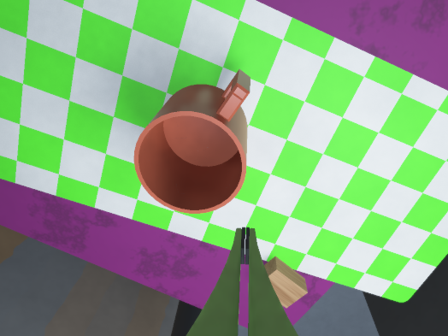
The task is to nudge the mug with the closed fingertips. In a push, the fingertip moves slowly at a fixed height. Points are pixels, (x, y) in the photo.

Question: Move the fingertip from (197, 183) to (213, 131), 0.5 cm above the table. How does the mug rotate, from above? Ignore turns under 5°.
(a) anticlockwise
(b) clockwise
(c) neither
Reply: a
